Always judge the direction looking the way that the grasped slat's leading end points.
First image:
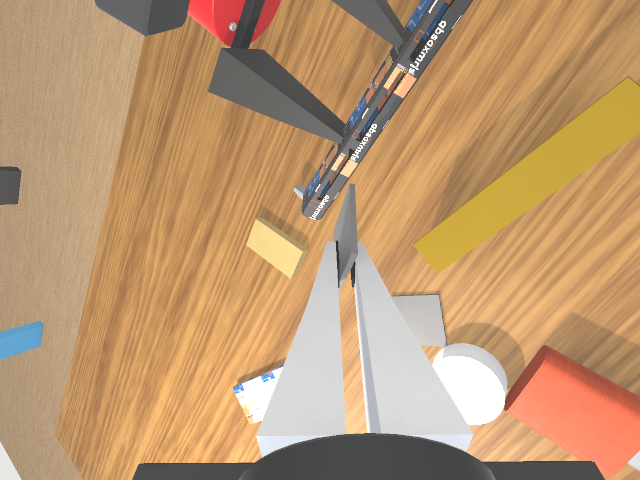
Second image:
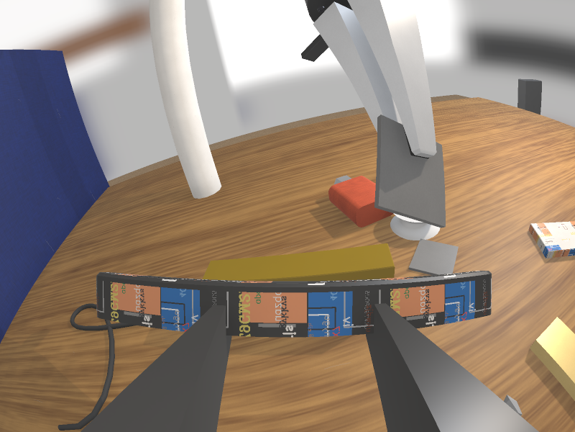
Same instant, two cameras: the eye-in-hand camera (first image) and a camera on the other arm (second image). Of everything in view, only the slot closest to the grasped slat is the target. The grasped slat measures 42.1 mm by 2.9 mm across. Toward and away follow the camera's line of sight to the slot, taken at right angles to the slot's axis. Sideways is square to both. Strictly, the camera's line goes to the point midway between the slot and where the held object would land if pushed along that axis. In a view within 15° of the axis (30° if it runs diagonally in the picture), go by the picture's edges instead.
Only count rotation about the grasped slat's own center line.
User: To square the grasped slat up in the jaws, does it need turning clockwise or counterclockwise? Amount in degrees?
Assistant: counterclockwise, 12°

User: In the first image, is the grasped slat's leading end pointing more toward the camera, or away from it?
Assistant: away

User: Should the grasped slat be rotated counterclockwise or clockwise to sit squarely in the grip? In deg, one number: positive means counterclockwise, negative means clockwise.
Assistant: 12
